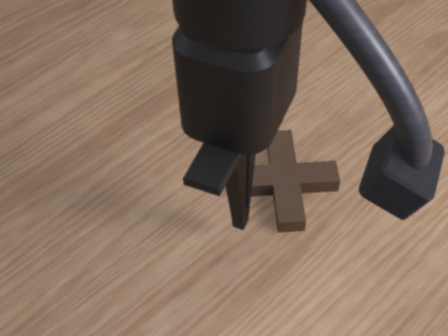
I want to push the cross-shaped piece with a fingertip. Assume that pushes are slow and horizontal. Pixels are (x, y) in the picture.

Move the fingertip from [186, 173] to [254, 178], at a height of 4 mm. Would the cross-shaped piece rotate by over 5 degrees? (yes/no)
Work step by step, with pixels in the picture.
In the picture, it goes mostly right.
The center of mass is at [284, 178].
The push's line passes through the center of mass.
Pushing right, through the center of mass, slides it with almost no turn.
Answer: no
